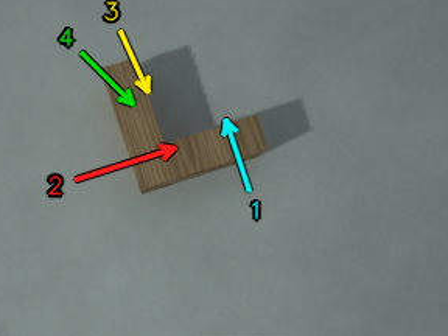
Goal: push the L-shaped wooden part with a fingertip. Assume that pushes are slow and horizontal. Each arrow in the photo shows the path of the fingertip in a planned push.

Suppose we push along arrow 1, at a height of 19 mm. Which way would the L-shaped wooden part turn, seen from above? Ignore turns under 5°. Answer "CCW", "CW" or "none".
CCW
